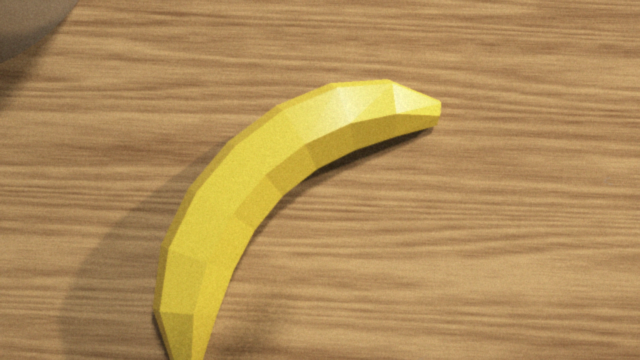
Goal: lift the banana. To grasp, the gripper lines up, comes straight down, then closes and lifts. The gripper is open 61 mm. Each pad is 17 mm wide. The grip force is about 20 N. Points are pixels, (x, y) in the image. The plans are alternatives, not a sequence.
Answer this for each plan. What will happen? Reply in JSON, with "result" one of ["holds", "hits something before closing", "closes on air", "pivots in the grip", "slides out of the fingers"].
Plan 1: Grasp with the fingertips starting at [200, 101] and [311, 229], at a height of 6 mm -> {"result": "holds"}
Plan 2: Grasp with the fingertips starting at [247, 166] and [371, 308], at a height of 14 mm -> {"result": "hits something before closing"}
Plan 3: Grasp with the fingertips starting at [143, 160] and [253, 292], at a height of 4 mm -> {"result": "holds"}
